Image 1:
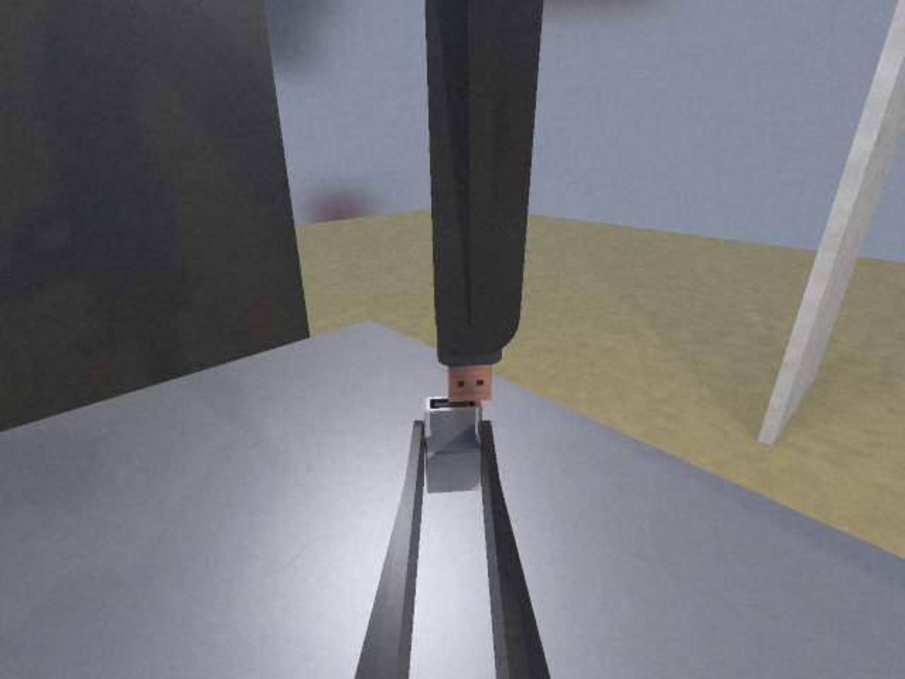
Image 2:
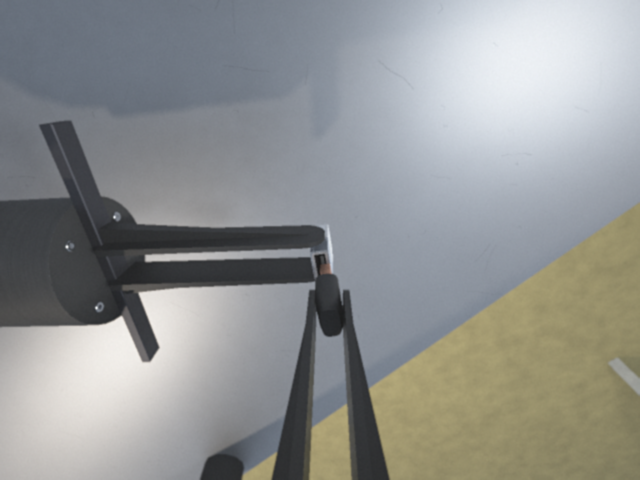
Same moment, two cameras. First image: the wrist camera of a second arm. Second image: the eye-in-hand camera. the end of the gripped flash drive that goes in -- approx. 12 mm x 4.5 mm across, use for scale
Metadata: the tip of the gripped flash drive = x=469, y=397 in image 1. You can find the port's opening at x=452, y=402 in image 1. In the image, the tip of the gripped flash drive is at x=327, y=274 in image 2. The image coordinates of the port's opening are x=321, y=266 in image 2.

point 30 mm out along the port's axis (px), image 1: x=452, y=300
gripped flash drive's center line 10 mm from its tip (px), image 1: x=469, y=365
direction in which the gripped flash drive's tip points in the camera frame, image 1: [0.01, 0.93, 0.36]
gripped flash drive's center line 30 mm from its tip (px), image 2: x=330, y=317
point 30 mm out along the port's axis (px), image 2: x=320, y=308
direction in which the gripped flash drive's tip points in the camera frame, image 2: [-0.02, -0.44, 0.90]
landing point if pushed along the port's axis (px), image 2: x=327, y=274
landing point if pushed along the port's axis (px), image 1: x=469, y=398
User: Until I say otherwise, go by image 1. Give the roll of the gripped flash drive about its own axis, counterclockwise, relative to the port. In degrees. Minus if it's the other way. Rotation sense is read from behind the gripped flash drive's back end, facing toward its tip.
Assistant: 1
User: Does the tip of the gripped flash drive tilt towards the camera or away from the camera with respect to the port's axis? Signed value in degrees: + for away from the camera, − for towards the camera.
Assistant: -2
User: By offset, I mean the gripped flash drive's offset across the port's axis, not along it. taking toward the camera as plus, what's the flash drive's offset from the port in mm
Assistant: -2 mm
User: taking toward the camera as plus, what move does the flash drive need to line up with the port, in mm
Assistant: +2 mm
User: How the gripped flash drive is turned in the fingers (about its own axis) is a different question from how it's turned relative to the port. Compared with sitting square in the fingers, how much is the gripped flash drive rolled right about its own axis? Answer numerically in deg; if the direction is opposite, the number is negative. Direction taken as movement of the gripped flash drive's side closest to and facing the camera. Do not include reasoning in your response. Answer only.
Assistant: 8
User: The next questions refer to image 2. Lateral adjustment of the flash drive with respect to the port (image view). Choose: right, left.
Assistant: Left
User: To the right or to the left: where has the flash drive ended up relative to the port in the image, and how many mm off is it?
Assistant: To the right, 3 mm
